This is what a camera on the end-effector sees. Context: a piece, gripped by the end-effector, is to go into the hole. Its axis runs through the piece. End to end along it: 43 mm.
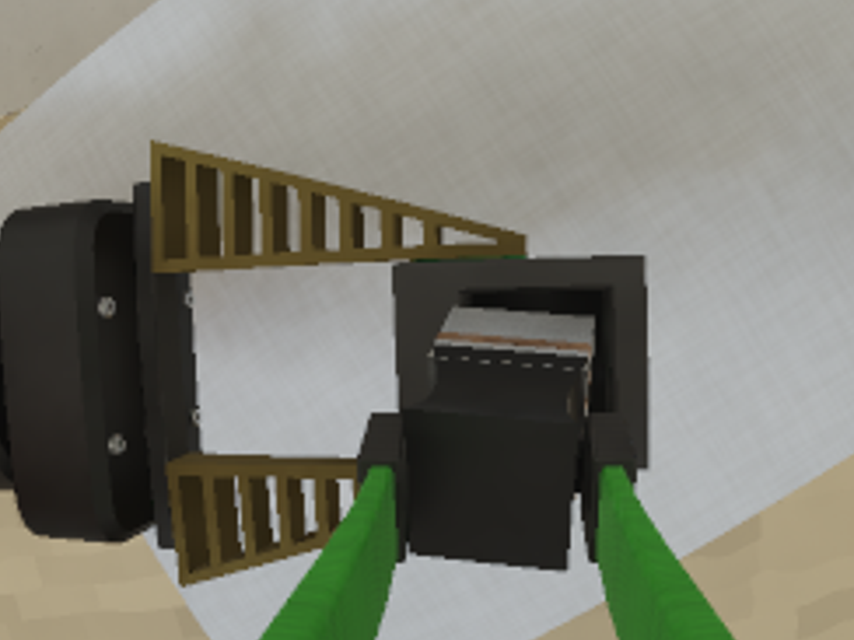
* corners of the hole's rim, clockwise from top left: (464, 294), (609, 289), (613, 433), (469, 437)
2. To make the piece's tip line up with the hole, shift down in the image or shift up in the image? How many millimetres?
0.7 mm up
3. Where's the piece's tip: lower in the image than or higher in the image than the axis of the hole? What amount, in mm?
0.7 mm lower
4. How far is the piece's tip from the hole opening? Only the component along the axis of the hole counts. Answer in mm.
Can't tell exactly from nearly end-on: about 0 to 15 mm. A look from the side would help.
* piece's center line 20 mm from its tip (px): (508, 421)
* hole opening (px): (539, 364)
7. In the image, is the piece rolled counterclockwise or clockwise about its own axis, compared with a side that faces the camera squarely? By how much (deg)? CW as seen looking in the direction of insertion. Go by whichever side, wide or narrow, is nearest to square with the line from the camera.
12° counterclockwise
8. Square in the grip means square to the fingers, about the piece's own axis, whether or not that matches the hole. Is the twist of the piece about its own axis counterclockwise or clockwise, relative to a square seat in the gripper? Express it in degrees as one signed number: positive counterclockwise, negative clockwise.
-1
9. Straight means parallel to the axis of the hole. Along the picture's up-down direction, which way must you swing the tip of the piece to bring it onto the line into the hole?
Downward
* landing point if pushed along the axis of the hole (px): (522, 367)
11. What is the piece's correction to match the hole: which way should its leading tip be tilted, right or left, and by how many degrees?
Left, 7 degrees
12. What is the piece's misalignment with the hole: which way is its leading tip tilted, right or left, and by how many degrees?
Right, 7 degrees
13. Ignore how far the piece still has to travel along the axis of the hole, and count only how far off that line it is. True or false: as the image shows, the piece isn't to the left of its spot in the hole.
False
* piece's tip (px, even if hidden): (522, 371)
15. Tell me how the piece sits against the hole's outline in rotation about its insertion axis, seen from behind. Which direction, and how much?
Clockwise, 5 degrees
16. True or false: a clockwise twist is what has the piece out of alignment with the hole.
True
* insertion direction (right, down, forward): [0.04, -0.08, 1.00]
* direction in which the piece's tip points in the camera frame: [0.16, -0.45, 0.88]
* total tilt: 23°
